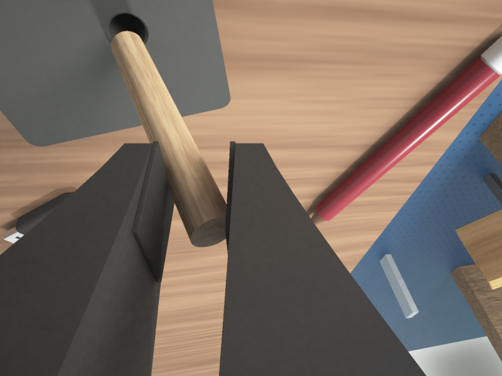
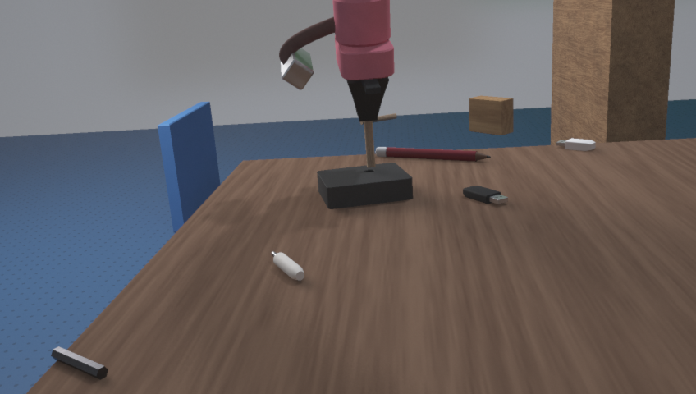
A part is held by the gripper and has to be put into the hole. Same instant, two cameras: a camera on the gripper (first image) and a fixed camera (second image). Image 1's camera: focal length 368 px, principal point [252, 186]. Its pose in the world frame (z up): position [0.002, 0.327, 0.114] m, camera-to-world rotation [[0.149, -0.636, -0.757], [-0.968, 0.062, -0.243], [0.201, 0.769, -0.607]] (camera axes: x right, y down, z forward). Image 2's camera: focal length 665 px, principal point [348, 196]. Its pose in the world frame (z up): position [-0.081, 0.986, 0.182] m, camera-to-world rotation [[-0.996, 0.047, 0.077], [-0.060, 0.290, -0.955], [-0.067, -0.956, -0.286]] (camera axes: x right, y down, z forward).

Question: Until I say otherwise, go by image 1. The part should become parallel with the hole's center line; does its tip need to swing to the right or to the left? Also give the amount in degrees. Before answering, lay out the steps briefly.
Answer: Tip at [127, 46]
50 mm back along its center line: [187, 175]
If it were straight, that would be at [126, 188]
The difference has a component of 60.9 px to the right
At about 5.35 px/mm, that's 60.9 / 5.35 = 11.4 mm
Its tail end leans asin(11.4 / 50) = 13° that way, so its tip points to the left
Answer: 13 degrees right
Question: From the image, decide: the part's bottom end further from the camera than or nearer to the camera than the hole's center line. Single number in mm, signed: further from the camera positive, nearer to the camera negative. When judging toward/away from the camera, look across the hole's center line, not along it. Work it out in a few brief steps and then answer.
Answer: Image 1: tip at [127, 46], hole at [127, 32]
Image 2: tip at [371, 167], hole at [369, 170]
Let g be the gap along the axis, d the offset away from image 1's camera, and s the offset to the right in image 1
s ≈ -0.1 mm
In image 1 it looks 3.5 mm out along the axis: 0.48 g + 0.88 d = 3.5
In image 2 it looks 3.3 mm out along the axis: 0.97 g - 0.04 d + 0.25 s = 3.3
Solving: g = 3.5 mm, d = 2.1 mm
Answer: 2.1
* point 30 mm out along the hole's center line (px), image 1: [127, 101]
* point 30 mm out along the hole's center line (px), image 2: [367, 141]
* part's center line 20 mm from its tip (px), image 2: [369, 147]
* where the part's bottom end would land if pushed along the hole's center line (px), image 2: [371, 170]
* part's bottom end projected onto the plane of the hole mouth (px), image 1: [127, 39]
